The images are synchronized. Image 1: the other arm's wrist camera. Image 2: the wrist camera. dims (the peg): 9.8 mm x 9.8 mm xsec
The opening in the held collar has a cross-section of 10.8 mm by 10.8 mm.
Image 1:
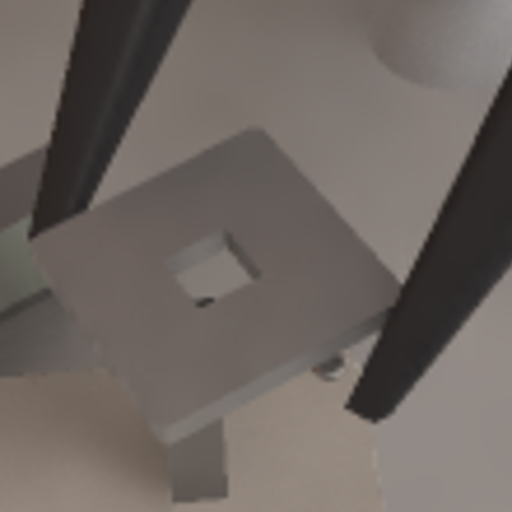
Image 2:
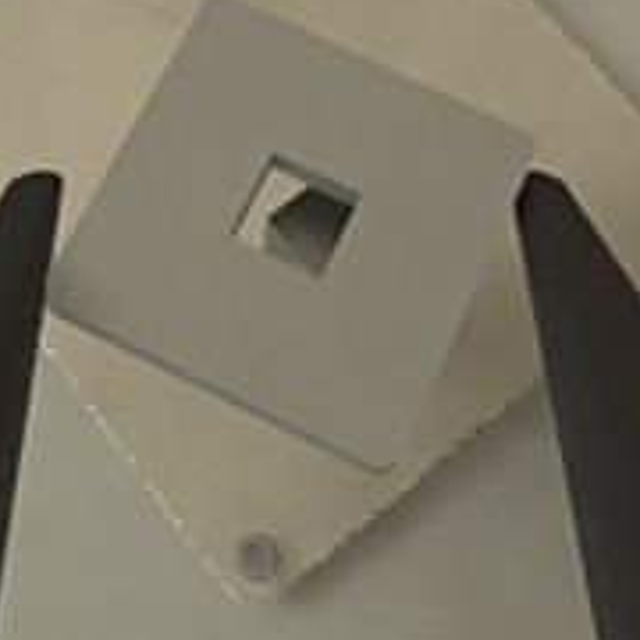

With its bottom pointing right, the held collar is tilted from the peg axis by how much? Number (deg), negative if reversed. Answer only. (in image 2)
-1
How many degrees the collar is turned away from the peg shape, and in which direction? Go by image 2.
26° counterclockwise
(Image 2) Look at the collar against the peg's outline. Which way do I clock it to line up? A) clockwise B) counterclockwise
A
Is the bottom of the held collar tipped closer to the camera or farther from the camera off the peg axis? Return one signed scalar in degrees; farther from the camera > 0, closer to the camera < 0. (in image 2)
-2
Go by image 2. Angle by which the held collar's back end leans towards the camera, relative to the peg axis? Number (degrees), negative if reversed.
-2
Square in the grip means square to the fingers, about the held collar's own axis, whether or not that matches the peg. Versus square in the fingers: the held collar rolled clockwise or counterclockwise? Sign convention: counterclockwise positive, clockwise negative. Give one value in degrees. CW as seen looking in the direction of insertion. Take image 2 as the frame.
-26
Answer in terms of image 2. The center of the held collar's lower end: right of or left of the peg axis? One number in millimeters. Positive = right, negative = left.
-3
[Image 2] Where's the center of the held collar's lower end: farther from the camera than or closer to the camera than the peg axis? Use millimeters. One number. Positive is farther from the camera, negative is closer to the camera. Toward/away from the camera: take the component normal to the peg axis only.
-4
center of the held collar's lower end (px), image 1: (215, 287)
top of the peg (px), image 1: (184, 325)
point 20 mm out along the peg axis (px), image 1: (176, 238)
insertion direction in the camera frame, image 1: [0.08, 0.54, 0.83]
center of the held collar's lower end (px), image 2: (293, 228)
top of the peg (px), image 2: (325, 224)
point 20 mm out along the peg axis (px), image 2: (336, 167)
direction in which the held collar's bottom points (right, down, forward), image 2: [-0.05, 0.43, 0.90]
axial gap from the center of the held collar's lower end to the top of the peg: 8 mm
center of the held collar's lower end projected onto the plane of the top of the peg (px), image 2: (290, 250)
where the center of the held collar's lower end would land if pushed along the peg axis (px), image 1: (217, 322)
